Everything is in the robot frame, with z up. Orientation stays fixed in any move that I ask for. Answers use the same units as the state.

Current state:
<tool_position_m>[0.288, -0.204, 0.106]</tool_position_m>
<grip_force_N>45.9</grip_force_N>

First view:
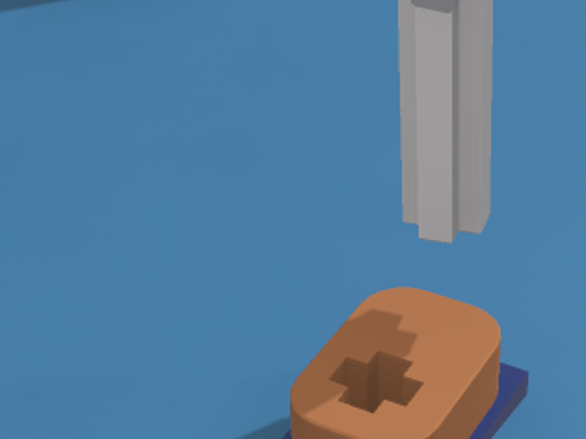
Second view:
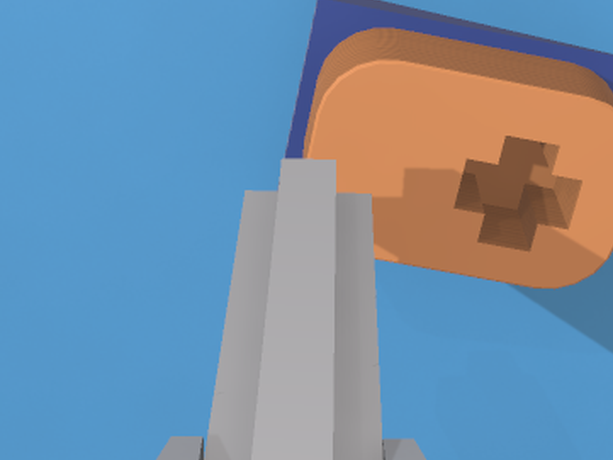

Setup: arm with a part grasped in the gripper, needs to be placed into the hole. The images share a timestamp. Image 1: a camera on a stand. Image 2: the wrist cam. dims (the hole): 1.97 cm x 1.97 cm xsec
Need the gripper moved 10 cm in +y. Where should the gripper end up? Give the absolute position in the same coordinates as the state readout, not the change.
[0.288, -0.104, 0.106]
